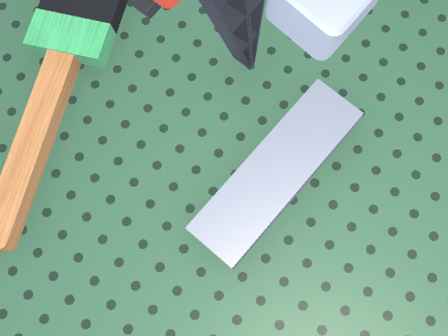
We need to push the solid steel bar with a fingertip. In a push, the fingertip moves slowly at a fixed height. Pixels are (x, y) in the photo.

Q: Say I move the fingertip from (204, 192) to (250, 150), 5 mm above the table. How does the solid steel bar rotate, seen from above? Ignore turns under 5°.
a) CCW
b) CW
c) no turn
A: c
